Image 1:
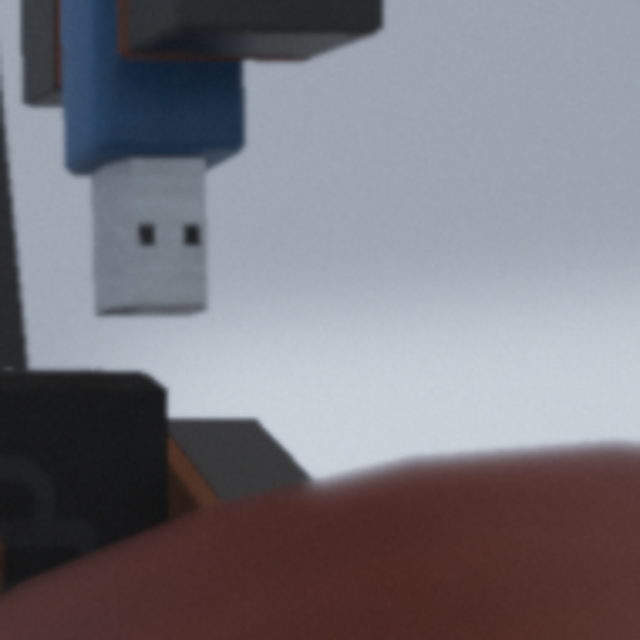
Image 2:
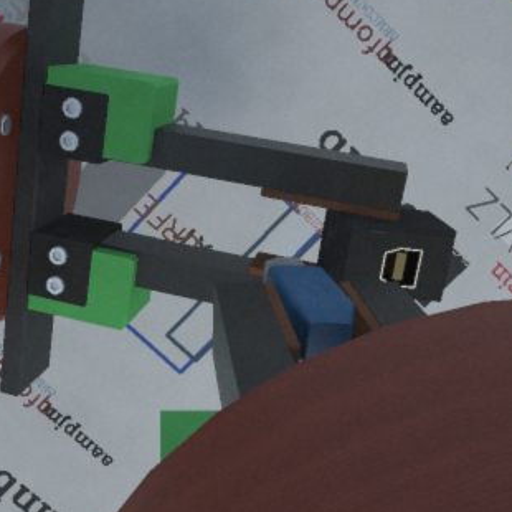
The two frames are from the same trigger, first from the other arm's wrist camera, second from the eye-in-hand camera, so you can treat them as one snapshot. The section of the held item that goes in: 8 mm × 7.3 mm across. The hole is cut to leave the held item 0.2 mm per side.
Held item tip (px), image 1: [156, 312]
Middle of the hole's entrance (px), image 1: [45, 370]
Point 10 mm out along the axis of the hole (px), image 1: [45, 267]
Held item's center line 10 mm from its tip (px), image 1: [153, 188]
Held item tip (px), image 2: [279, 273]
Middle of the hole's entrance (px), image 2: [400, 267]
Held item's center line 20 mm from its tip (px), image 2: [302, 306]
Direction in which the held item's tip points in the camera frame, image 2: [-0.09, -0.31, 0.95]
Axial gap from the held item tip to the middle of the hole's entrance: 4.9 mm
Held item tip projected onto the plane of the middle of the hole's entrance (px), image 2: [276, 266]
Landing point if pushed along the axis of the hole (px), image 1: [156, 374]
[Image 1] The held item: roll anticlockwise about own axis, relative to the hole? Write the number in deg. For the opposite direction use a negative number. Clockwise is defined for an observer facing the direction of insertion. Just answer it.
1.9
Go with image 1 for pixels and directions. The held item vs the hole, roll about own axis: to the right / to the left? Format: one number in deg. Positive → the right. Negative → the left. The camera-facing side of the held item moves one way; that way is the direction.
1.9
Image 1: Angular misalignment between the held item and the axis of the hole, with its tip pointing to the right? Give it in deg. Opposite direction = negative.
1.1
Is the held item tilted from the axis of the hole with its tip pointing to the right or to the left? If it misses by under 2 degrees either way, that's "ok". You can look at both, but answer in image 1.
ok
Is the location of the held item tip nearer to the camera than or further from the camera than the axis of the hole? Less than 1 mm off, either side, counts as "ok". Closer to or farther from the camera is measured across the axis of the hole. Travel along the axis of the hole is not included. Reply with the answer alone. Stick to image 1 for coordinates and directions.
Nearer
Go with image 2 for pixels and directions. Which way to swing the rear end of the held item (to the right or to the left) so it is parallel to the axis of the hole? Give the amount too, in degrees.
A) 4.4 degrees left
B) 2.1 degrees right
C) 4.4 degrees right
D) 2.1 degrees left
A
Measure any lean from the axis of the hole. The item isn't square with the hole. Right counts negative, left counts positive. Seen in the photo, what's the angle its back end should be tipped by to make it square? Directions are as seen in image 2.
4.4°
